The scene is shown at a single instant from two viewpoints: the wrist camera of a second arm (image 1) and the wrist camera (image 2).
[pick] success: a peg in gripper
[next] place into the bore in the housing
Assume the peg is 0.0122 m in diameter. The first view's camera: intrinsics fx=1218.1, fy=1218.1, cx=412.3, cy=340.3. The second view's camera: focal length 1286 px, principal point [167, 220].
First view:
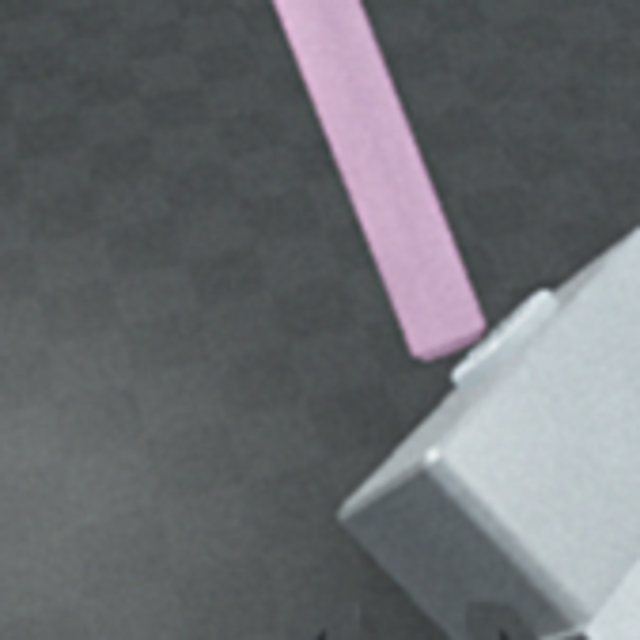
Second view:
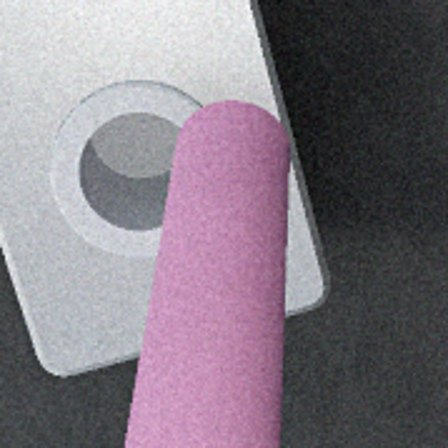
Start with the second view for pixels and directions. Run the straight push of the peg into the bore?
Not yet. Tilt the peg's tail end 6° right and 21° toward the top of the picture, pivoting on its leading end. Shift the peg 10.2 mm left and 3.8 mm toward the bottom of the picture. Then push it straight in.
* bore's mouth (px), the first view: [497, 333]
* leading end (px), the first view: [452, 348]
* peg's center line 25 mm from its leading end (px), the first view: [395, 202]
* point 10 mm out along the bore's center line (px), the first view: [452, 286]
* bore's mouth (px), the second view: [139, 172]
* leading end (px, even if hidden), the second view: [233, 142]
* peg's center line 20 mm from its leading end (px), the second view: [222, 253]
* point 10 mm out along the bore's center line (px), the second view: [138, 193]
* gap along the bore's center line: 2.6 mm
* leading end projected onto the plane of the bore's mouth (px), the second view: [232, 138]
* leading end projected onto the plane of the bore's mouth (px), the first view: [463, 360]
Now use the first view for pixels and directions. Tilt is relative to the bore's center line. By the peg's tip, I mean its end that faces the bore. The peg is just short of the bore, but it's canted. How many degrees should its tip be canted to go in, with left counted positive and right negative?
-22°
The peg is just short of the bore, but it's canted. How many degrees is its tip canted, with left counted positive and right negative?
+22°
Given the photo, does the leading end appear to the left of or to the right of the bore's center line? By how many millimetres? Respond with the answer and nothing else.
6.7 mm left
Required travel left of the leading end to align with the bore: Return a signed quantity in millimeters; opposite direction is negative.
-6.7
